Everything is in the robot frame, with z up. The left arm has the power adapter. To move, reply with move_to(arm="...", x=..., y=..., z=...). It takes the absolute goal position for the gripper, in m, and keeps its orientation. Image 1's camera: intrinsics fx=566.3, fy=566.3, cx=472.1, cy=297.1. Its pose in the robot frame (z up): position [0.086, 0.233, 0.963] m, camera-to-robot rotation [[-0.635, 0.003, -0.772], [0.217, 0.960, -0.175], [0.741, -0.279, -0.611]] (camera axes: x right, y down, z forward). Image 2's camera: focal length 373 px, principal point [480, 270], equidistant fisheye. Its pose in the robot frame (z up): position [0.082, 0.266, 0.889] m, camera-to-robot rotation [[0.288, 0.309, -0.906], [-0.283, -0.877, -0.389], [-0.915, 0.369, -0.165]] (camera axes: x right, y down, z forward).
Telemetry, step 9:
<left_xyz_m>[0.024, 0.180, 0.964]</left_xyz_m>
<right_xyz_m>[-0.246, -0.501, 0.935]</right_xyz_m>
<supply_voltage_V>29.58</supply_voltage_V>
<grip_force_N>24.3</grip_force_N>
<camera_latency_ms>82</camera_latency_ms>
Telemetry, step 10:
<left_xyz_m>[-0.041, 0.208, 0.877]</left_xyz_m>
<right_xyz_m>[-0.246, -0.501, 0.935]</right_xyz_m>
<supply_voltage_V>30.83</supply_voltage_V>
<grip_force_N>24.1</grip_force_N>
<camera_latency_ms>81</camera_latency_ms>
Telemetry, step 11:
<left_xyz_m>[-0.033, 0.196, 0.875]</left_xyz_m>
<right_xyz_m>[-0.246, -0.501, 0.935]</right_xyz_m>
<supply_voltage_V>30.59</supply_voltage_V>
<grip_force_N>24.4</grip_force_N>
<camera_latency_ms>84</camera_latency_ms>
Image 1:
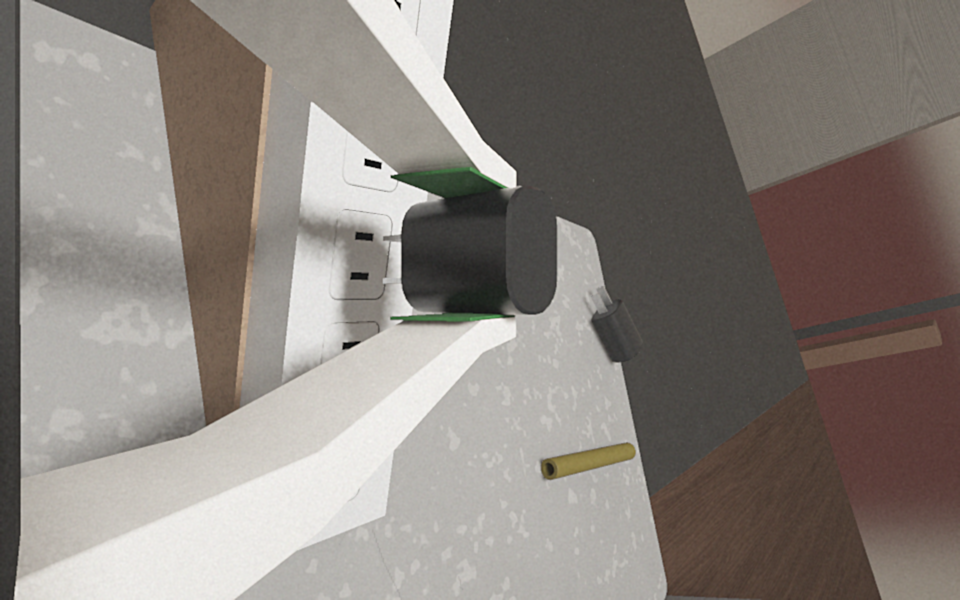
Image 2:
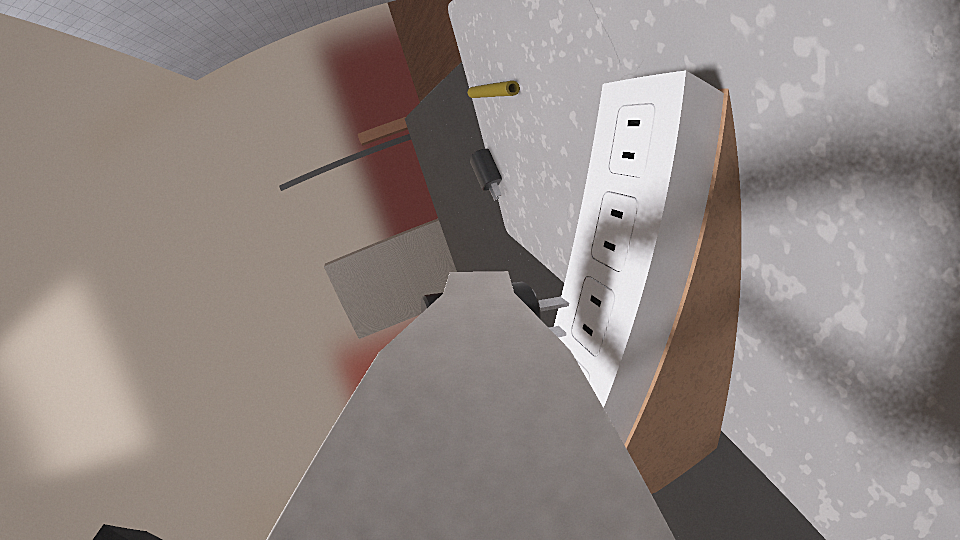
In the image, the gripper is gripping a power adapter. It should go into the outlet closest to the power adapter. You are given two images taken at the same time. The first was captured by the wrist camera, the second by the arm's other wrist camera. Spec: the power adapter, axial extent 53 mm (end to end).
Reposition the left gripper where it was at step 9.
move_to(arm="left", x=0.024, y=0.180, z=0.964)

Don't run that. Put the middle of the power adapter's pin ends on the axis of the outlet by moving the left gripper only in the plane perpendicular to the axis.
move_to(arm="left", x=-0.032, y=0.197, z=0.875)
